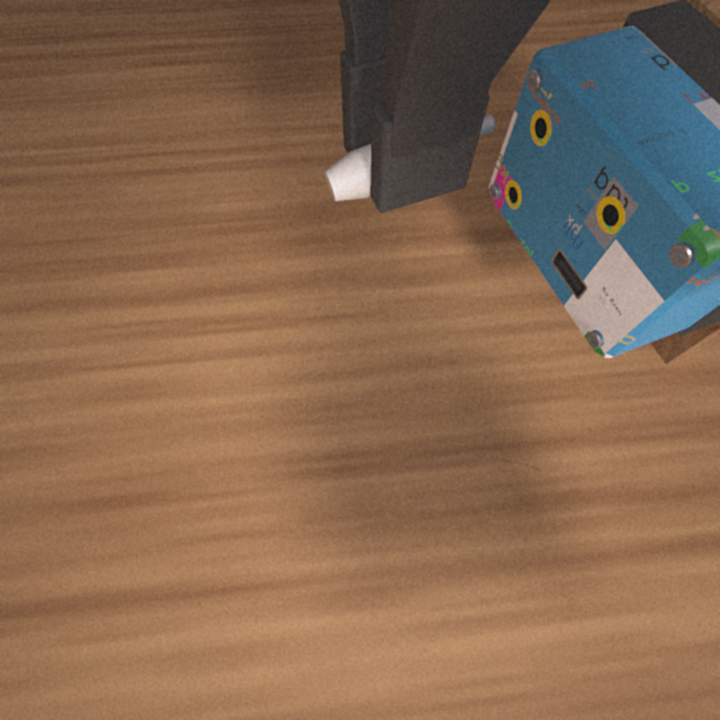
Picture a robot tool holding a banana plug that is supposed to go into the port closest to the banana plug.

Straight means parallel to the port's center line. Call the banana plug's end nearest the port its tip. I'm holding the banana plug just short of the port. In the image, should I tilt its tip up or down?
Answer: Down
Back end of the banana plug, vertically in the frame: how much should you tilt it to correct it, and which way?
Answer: 5.2°, up
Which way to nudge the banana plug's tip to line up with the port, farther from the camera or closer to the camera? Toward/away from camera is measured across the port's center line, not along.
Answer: Closer
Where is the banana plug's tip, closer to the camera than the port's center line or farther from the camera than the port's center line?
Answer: Farther
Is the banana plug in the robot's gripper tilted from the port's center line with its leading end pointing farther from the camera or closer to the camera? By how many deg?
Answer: 5.4° closer
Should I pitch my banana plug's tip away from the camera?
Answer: Yes.
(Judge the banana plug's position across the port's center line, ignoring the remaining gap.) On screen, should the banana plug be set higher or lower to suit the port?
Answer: lower
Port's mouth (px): [540, 128]
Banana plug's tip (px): [492, 121]
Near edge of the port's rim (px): [547, 126]
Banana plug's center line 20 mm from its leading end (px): [414, 153]
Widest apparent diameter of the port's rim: 22 px
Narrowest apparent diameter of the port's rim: 13 px
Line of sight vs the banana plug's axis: 64.5°
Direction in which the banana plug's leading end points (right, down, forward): [0.92, -0.38, 0.03]
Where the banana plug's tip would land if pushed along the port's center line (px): [534, 110]
